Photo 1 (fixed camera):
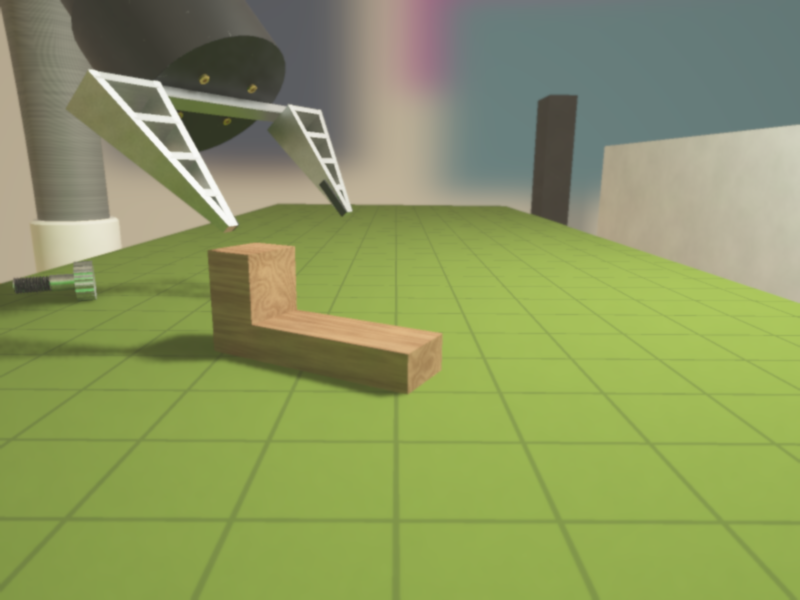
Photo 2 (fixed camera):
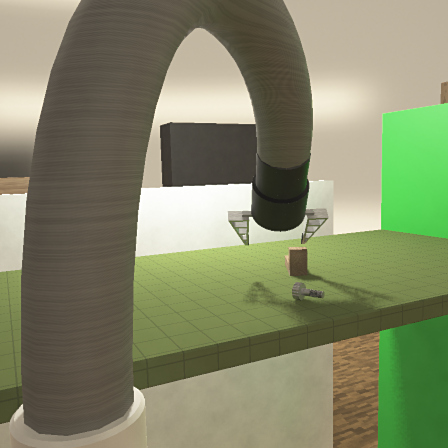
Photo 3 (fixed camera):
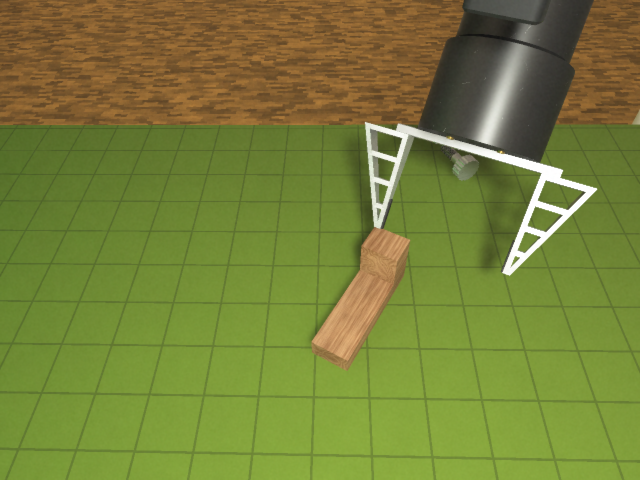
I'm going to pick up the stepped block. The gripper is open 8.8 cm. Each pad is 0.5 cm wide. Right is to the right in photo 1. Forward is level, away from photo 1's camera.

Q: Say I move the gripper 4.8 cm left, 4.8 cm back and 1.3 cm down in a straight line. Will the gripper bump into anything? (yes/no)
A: no
